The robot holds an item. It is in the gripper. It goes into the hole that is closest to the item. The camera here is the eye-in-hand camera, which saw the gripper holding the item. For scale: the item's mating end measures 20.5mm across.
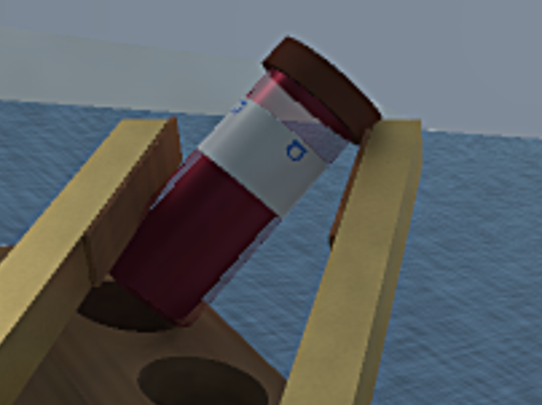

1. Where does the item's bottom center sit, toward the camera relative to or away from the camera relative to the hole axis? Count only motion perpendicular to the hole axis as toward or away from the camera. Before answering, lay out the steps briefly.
Bottom at (140, 295), hole at (128, 305)
Gap along the axis ≈ 4.8 mm
Pushed straight in, it lands at (132, 320)
Its miss has a component of 14.1 px toward the camera
Scale that way ≈ 2.39 px/mm
Offset = 14.1 / 2.39 = 5.9 mm
Final answer: Toward
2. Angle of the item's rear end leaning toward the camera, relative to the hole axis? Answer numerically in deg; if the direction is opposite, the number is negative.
-17
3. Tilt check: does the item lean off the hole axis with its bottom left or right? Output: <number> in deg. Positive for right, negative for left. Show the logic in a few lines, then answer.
Bottom at (140, 295)
50 mm back along its center line: (330, 83)
If it were straight, that would be at (225, 27)
The difference has a component of 121.2 px right
At about 5.59 px/mm, that's 121.2 / 5.59 = 21.7 mm
Its rear end leans asin(21.7 / 50) = 26° that way, so its bottom points left
Final answer: -26
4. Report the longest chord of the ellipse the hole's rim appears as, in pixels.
121
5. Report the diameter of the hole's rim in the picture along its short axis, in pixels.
48
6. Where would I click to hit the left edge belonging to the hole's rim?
(67, 292)
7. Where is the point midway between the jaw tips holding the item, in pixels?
(275, 138)
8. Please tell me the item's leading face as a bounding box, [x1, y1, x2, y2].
[99, 261, 181, 328]
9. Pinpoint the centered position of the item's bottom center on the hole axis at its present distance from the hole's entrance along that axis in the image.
(135, 280)
